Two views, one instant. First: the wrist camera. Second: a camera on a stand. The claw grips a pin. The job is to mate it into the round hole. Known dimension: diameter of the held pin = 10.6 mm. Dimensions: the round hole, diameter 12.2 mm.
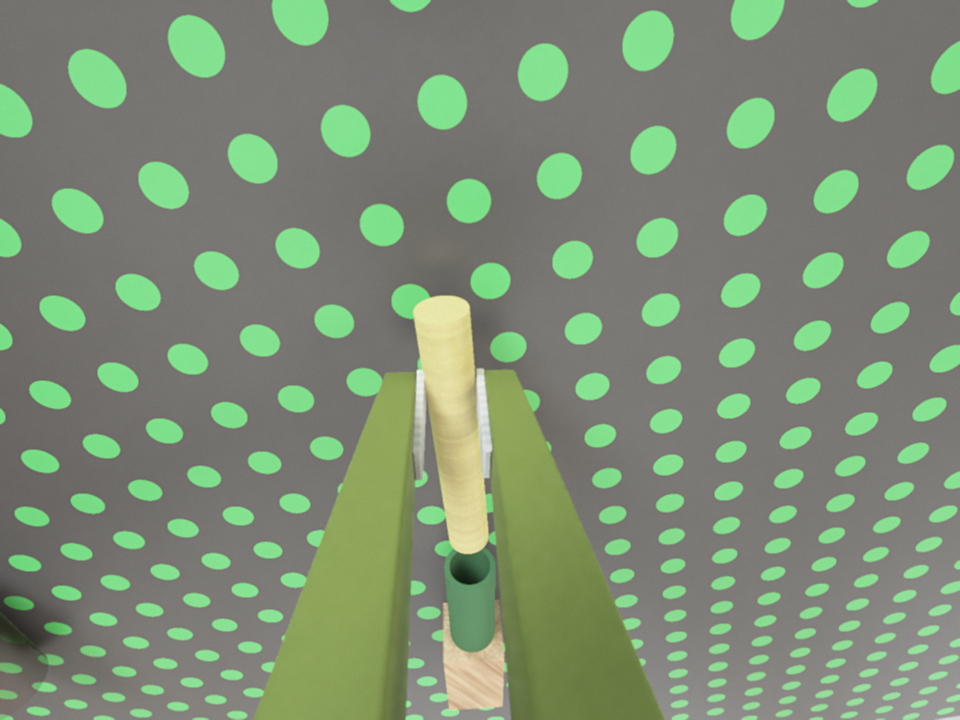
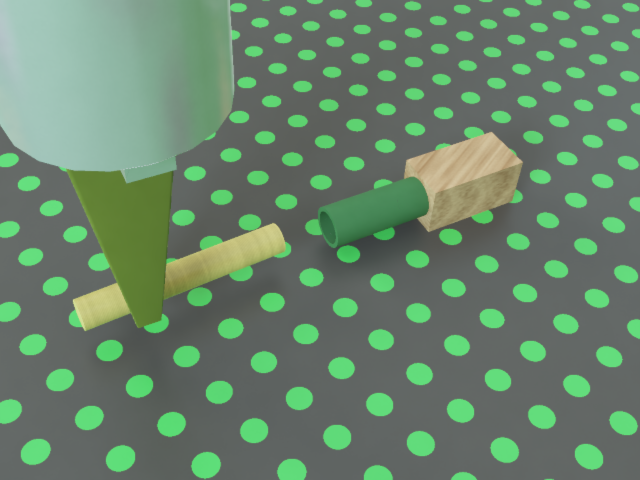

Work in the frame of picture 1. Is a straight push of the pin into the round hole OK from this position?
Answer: No. Swing the pin's rear end 3° to the right, pivoting on its tip. Shift the pin 3.5 mm away from the viewer. Then slide it straight in.
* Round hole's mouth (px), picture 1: (469, 565)
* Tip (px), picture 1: (468, 536)
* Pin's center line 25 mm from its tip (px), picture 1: (461, 473)
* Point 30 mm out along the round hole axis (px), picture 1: (467, 500)
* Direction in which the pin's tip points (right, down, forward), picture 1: [0.06, 0.80, 0.59]
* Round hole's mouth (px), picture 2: (327, 227)
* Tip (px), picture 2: (278, 237)
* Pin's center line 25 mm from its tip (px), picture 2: (212, 263)
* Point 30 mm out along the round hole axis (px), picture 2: (250, 254)
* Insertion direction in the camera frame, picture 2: [0.89, -0.31, 0.34]
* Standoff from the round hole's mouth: 19.5 mm
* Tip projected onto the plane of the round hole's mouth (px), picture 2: (327, 220)
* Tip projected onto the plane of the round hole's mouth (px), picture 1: (470, 576)
